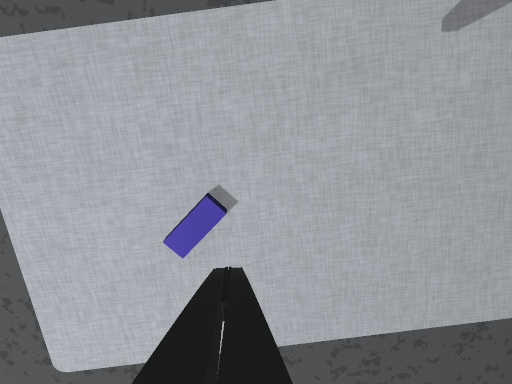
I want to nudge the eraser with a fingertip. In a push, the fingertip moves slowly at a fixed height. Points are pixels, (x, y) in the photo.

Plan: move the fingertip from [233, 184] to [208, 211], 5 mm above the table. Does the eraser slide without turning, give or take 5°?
Yes.
